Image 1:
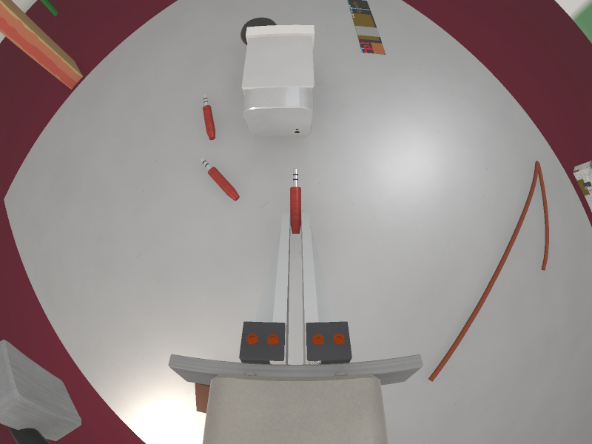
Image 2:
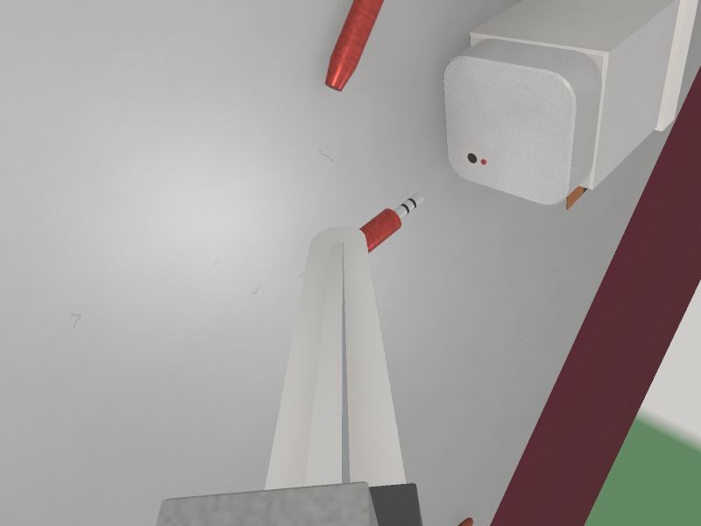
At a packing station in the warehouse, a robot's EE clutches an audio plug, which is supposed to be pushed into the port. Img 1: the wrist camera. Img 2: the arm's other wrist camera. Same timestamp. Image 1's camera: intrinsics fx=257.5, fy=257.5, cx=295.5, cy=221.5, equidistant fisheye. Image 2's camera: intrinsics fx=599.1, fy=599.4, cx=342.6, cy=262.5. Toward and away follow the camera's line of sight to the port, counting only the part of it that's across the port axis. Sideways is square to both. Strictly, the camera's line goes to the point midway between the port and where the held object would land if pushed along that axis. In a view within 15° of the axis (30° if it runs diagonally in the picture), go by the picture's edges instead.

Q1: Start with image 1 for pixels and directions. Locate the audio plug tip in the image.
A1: (295, 168)

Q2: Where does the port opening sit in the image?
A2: (297, 132)

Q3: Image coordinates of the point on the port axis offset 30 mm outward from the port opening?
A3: (297, 170)

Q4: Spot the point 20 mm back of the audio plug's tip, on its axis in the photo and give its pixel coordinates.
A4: (295, 196)

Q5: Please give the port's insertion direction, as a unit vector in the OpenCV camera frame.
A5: [0.00, -0.99, 0.11]

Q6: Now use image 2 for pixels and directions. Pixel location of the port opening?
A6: (472, 158)

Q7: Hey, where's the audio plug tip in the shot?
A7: (420, 196)

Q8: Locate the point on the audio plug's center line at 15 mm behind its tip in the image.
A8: (389, 220)

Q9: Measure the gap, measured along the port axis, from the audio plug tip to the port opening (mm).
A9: 28.9

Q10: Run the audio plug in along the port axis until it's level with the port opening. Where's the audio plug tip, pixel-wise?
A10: (473, 155)

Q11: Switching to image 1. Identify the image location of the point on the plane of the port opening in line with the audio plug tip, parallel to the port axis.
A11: (295, 131)

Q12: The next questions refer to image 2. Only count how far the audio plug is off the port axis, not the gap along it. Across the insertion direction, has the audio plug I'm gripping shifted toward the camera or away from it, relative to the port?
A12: It has shifted toward the camera.

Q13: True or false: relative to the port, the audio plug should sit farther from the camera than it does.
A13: True
